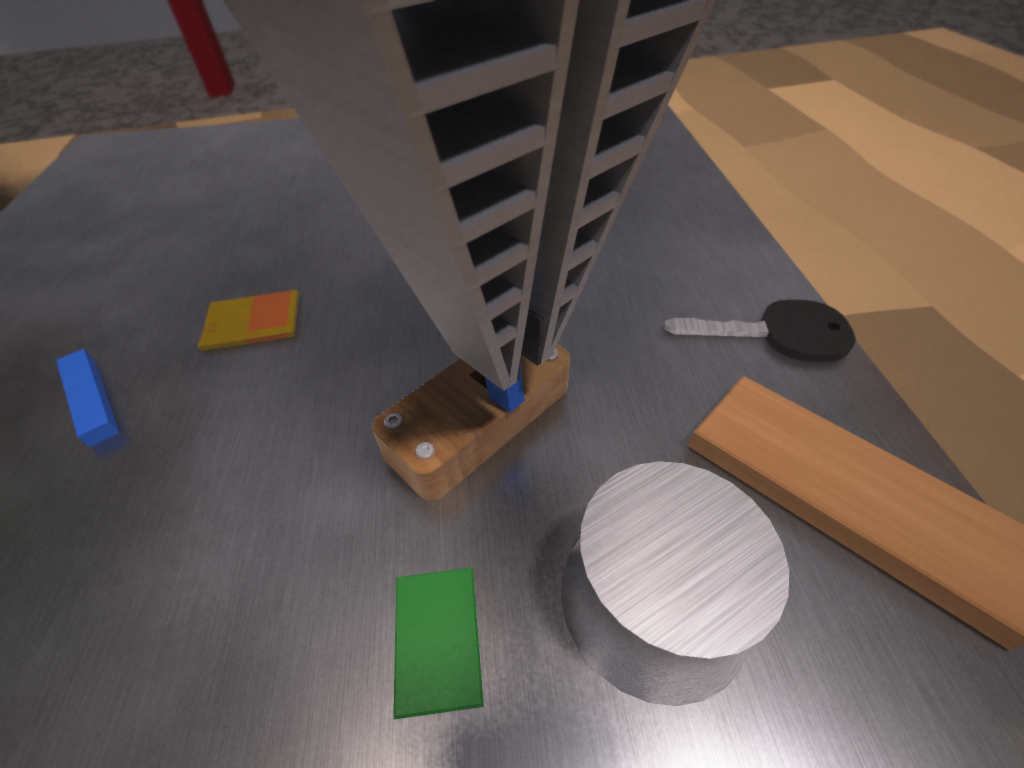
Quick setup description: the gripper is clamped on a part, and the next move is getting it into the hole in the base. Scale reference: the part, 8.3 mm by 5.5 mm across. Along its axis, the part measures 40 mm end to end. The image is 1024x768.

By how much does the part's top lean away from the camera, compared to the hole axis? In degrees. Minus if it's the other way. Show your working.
If it were straight, the part would be seen about 39° from end-on
It's seen about 43° from end-on
Its top leans 43 - 39 = 4° further from the camera, so its leading end points nearer to the camera
Final answer: 4
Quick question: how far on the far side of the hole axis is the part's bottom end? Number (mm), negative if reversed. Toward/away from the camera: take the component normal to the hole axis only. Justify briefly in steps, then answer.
Leading end at (506, 399), hole at (486, 377)
Gap along the axis ≈ 0.6 mm
Pushed straight in, it lands at (506, 400)
Its miss has a component of 24.5 px nearer to the camera
Scale that way ≈ 2.73 px/mm
Offset = 24.5 / 2.73 = 9.0 mm
Final answer: -9.0
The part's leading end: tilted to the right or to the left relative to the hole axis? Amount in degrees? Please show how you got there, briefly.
Leading end at (506, 399)
10 mm back along its center line: (502, 372)
If it were straight, that would be at (505, 374)
The difference has a component of 2.6 px to the left
At about 3.88 px/mm, that's 2.6 / 3.88 = 0.7 mm
Its top leans asin(0.7 / 10) = 4° that way, so its leading end points to the right
Final answer: 4° right
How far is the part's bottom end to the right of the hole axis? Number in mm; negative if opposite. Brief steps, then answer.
Leading end at (506, 399), hole at (486, 377)
Gap along the axis ≈ 0.6 mm
Pushed straight in, it lands at (506, 400)
Its miss has a component of 18.7 px to the right
Scale that way ≈ 3.59 px/mm
Offset = 18.7 / 3.59 = 5.2 mm
Final answer: 5.2
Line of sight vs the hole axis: 42°
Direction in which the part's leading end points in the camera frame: [0.11, 0.70, 0.70]
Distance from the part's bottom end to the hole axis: 10.4 mm
